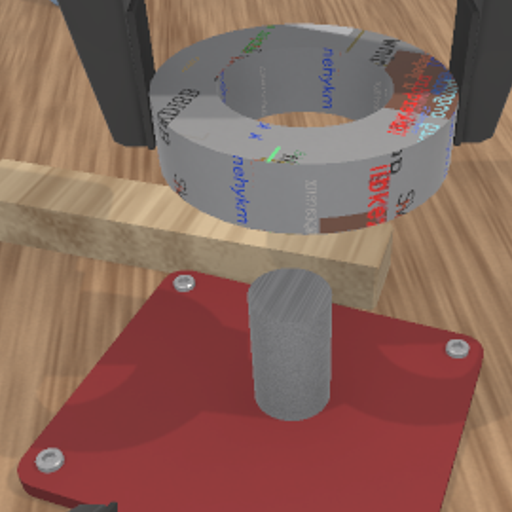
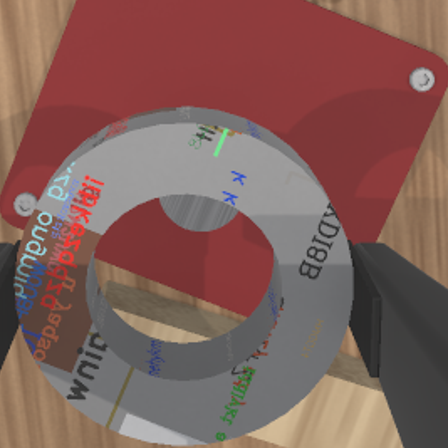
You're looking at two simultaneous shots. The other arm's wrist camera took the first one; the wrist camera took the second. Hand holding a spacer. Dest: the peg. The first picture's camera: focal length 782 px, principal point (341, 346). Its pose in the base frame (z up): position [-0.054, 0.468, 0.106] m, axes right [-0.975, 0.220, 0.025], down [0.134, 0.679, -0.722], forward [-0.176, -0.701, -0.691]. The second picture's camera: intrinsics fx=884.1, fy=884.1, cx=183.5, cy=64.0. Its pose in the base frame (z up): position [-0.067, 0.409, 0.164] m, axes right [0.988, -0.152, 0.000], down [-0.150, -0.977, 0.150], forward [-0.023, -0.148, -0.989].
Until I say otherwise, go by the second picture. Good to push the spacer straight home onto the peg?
Yes. It's lined up and straight, so slide it straight on.
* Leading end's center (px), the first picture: (305, 151)
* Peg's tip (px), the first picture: (289, 294)
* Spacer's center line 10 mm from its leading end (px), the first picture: (305, 88)
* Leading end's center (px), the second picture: (184, 258)
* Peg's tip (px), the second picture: (201, 190)
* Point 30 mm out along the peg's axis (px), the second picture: (205, 254)
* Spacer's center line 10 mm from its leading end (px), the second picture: (184, 286)
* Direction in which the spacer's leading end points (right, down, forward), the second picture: [0.00, -0.15, 0.99]
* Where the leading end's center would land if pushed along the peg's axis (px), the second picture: (184, 201)
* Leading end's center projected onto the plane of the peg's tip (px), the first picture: (306, 286)
